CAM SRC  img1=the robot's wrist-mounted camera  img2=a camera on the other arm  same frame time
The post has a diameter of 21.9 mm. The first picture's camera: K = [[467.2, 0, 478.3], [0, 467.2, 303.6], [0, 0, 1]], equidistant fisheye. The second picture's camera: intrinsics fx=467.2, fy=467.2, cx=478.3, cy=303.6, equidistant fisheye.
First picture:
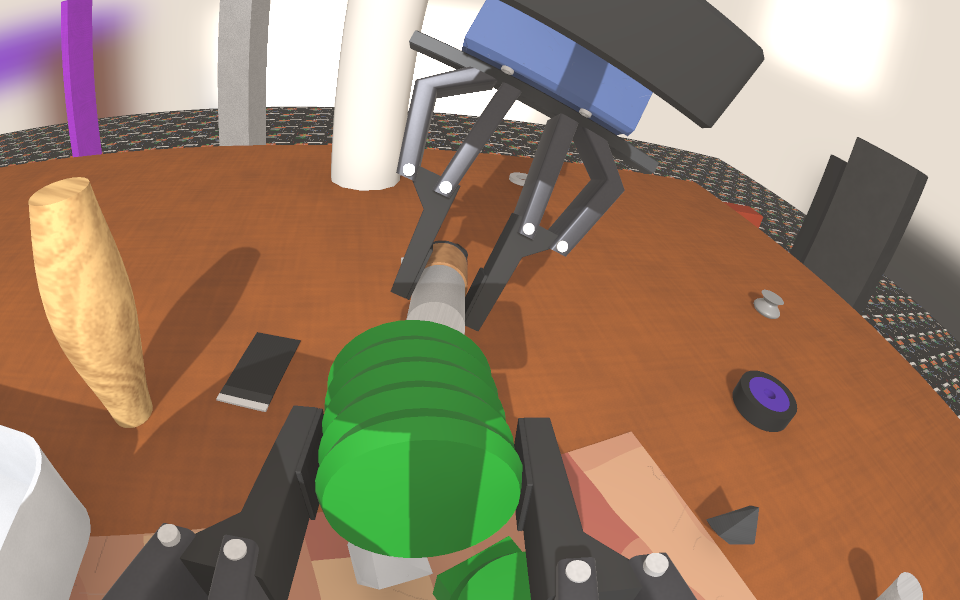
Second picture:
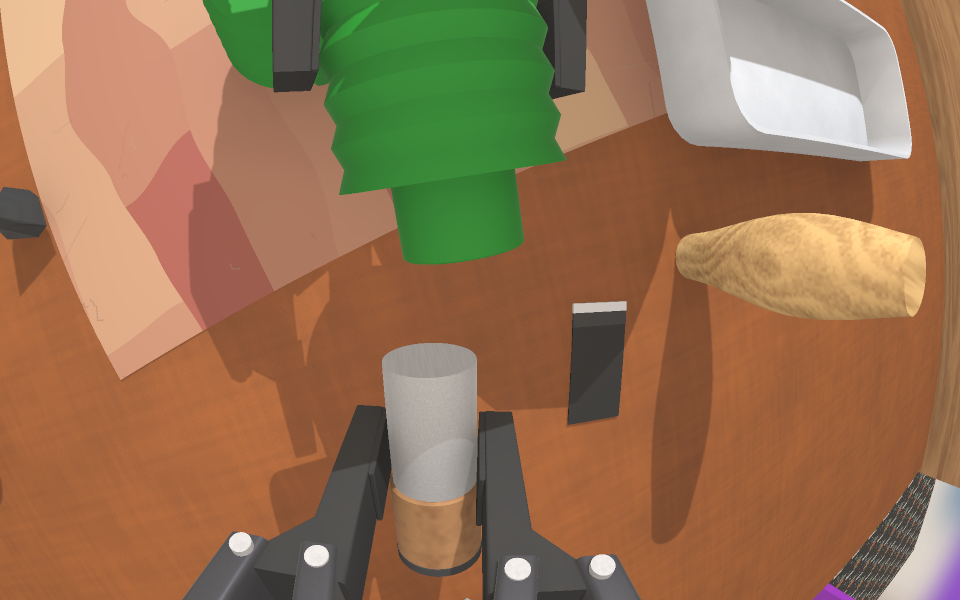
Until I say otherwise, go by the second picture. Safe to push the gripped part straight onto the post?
No. Swing the gripped part's back end 8° to the right and 3° further from the camera, pivoting on its leading end. Shift the gripped part 8.2 mm to the left and 0.9 mm further from the camera. Then guide it straight on.
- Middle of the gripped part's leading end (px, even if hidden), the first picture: (407, 358)
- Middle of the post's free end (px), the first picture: (435, 328)
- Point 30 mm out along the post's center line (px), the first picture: (430, 378)
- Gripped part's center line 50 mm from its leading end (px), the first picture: (419, 482)
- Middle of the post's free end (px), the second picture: (429, 358)
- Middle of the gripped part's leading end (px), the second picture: (463, 248)
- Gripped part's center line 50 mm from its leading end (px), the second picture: (429, 19)
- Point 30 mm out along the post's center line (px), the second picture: (425, 227)
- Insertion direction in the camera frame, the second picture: [0.00, 0.97, 0.26]
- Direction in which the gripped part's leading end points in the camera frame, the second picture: [0.14, 0.94, 0.31]
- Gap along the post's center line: 25.3 mm
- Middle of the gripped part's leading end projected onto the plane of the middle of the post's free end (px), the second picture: (464, 359)
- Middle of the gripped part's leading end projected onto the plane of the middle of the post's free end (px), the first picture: (415, 318)
